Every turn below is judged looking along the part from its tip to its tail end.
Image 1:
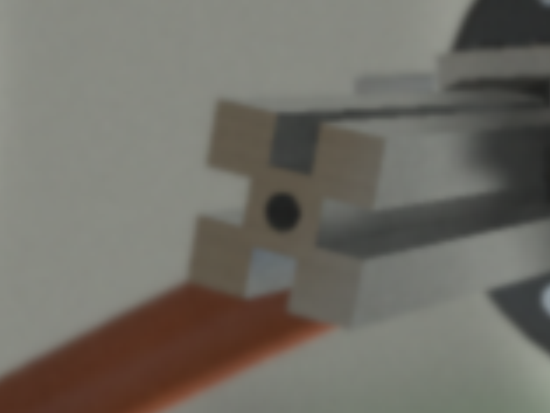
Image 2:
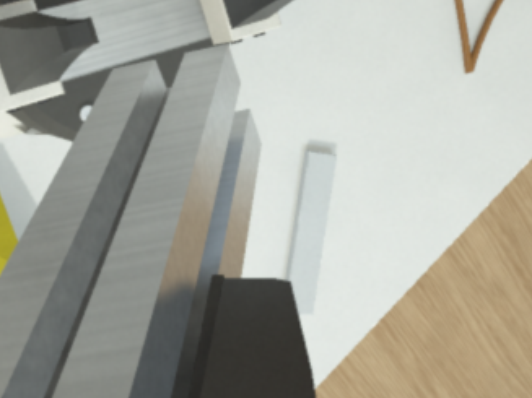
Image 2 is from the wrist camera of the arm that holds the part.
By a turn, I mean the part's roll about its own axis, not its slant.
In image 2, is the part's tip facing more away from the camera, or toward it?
Away

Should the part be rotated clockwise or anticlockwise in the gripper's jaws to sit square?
Anticlockwise

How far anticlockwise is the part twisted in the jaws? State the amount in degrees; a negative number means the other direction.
-14
